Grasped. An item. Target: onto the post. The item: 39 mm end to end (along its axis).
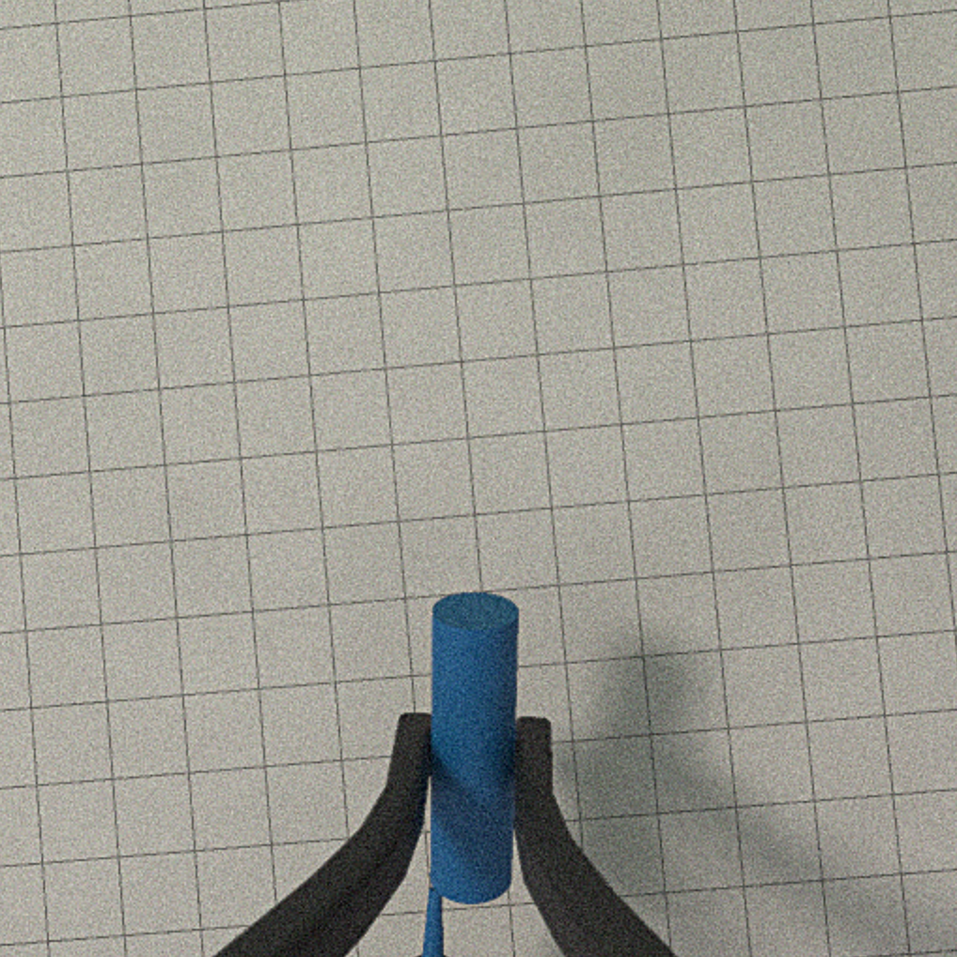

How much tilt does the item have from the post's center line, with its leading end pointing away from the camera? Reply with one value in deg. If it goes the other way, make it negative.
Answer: 16

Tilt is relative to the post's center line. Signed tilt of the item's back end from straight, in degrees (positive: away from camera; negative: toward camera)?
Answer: -16°

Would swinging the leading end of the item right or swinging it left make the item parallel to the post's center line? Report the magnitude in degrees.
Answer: Left, 1°
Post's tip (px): (435, 888)
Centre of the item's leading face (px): (471, 878)
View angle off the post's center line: 69°
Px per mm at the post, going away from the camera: 2.8
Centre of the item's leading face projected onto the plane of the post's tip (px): (470, 890)
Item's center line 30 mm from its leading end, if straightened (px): (479, 655)
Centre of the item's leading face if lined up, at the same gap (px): (436, 876)
